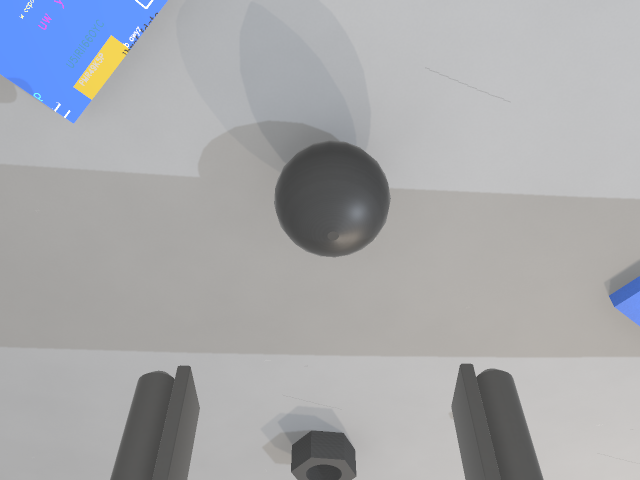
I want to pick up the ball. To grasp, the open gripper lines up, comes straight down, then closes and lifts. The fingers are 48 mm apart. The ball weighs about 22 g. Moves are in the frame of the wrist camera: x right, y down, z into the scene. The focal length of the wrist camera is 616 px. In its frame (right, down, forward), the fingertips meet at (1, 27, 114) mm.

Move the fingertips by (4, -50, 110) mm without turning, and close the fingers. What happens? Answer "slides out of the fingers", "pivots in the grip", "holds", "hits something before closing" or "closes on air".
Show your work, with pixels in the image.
Open fingertips: (267, 176) and (399, 175)
Their height above the table: 11 mm
Way in: clear.
The fingers overlap it by 30 mm from their tips.
Width at the pads: 40 mm
Once gripped, the pads press on it head-on.
Weight: about 22 g
Center of mass: (332, 199), 4 mm horizontally from the middle of where it's gripped
The pads can hold that.
Answer: holds

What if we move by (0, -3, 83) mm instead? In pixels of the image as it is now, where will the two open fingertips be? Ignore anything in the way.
(248, 315) and (397, 314)

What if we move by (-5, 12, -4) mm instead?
(161, 457) and (430, 455)
